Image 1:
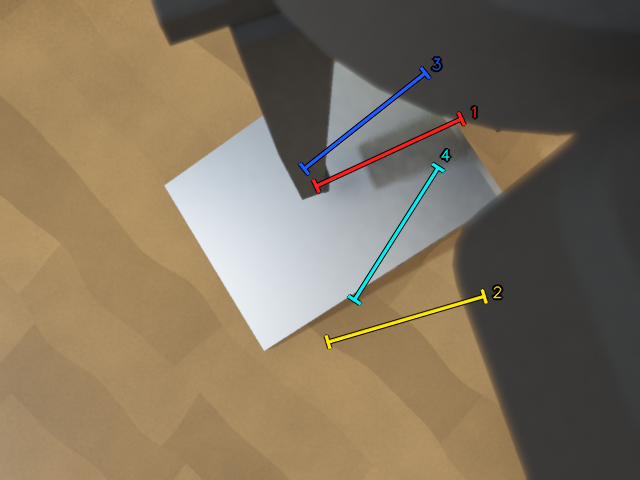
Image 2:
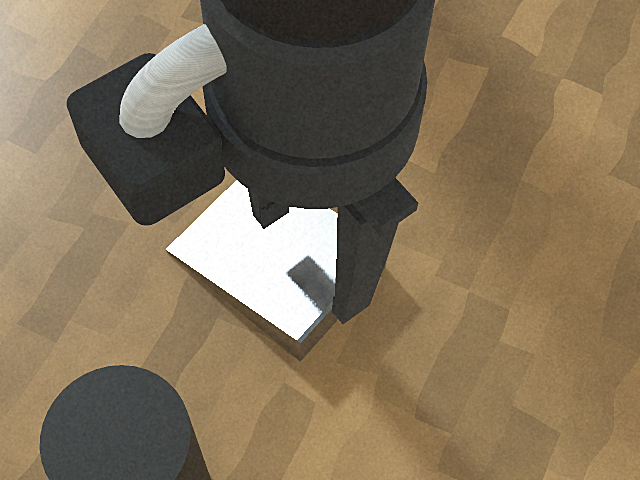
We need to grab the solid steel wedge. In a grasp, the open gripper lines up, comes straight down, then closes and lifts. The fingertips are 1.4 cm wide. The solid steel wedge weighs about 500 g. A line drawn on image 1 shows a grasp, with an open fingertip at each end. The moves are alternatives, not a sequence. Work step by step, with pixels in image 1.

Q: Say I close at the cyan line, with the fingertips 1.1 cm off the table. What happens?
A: Open fingertips: (354, 299) and (438, 167)
Way in: a finger hits the solid steel wedge at (470, 158).
Answer: A finger hits the solid steel wedge on the way in.

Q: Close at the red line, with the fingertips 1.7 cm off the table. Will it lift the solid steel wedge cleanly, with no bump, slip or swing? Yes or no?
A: Open fingertips: (316, 186) and (461, 118)
Way in: clear.
The fingers overlap it by 0.6 cm from their tips.
They meet a corner or a slope.
That's too steep for friction to hold.
Answer: No
